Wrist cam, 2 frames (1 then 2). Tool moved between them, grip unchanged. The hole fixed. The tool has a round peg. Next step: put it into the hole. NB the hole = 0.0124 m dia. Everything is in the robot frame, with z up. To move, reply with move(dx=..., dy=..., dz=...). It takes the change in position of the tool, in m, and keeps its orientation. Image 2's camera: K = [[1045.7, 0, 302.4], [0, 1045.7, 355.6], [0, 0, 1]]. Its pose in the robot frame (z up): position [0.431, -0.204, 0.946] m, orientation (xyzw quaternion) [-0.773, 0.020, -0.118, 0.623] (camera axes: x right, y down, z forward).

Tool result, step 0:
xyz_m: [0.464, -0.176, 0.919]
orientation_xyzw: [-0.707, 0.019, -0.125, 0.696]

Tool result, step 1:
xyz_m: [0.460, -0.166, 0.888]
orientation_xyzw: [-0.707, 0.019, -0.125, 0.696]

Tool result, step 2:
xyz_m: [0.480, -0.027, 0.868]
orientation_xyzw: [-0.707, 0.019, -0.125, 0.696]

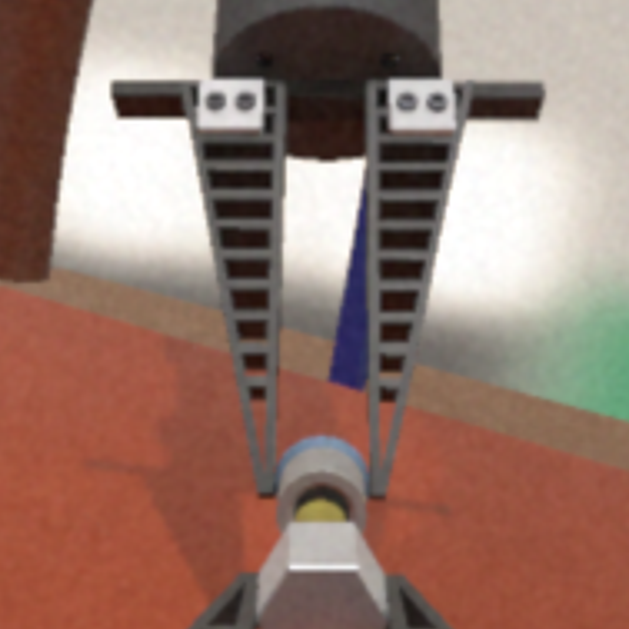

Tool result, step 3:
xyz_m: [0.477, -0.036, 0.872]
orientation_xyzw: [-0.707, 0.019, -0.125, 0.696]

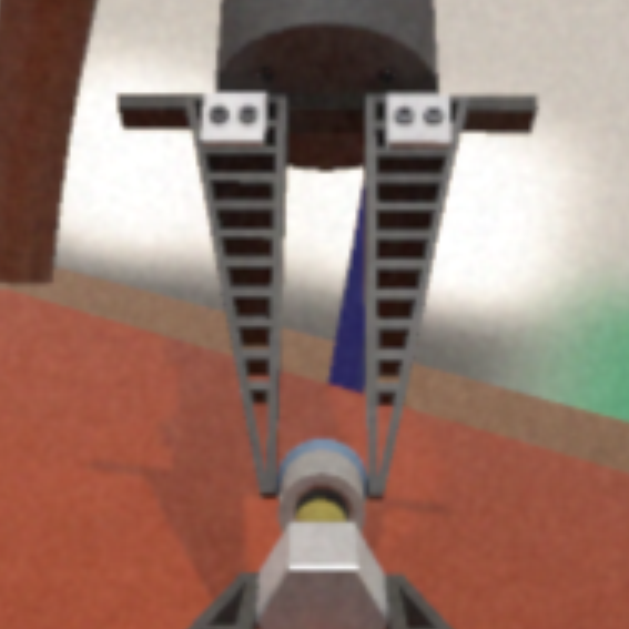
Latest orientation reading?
[-0.707, 0.019, -0.125, 0.696]

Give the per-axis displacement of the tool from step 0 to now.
[0.013, 0.140, -0.047]

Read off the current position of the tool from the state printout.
[0.477, -0.036, 0.872]
